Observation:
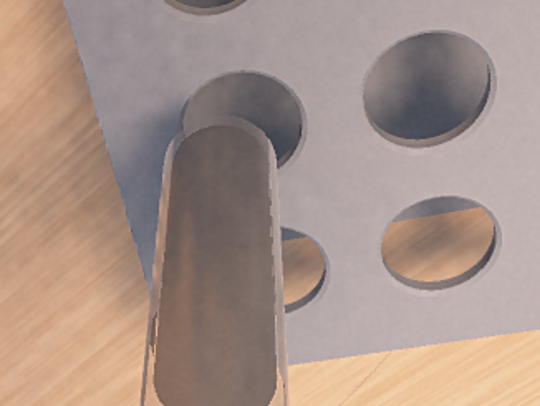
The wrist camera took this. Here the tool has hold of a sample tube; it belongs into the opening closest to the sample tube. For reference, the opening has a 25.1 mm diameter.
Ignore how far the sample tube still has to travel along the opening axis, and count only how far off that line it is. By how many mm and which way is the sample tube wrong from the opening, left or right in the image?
4.3 mm left

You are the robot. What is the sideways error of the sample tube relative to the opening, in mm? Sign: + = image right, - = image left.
-4.3 mm

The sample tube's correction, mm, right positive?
4.3 mm

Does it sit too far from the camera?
No.

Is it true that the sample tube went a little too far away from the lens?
No

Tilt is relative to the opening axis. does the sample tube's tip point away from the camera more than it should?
yes

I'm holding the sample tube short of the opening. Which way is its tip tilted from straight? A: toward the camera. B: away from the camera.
B
